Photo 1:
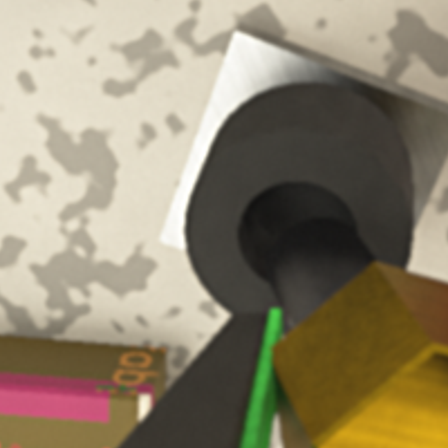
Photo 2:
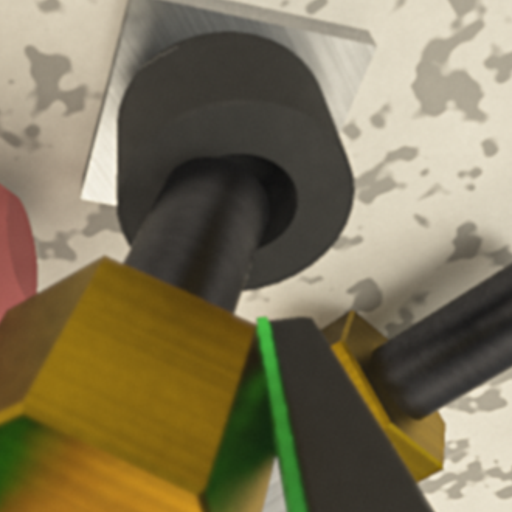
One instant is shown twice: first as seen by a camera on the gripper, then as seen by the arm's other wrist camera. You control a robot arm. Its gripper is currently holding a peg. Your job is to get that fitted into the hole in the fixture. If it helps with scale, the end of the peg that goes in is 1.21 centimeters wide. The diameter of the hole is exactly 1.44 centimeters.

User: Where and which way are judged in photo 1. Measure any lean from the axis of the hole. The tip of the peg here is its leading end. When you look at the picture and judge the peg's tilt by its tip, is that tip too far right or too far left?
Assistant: The tip is too far left.
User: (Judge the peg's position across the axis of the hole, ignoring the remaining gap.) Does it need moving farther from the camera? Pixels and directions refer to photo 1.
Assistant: No.
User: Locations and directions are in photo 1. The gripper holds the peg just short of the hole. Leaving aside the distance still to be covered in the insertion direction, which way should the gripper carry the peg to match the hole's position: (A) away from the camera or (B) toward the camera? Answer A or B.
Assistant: B
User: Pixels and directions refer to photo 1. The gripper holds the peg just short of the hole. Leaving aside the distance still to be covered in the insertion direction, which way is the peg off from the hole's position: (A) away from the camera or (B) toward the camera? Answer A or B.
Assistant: A
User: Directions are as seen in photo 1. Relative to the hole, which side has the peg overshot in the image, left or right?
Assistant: Right
